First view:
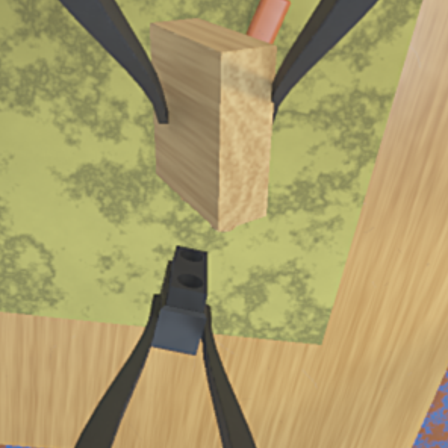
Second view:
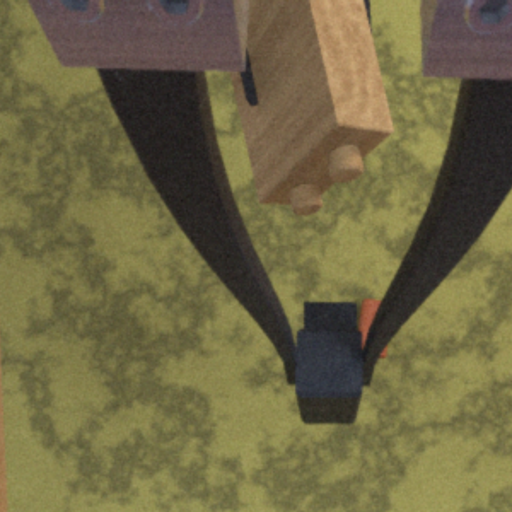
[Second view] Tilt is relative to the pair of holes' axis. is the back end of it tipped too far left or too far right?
left
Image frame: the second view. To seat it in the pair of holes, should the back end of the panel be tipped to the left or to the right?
right
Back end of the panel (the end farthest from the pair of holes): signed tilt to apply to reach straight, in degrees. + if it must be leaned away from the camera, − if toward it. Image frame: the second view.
10°
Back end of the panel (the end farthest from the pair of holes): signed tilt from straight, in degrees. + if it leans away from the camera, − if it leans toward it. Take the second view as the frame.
-10°
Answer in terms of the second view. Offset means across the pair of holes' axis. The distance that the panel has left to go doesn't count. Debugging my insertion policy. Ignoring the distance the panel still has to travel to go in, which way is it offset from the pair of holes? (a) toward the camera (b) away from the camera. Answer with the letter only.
a
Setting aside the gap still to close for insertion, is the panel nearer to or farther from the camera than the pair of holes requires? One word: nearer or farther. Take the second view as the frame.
nearer
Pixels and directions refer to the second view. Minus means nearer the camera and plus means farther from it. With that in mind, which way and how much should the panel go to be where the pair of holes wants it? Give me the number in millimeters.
+16.4 mm
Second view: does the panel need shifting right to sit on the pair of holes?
yes
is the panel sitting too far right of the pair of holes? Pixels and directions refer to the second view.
no
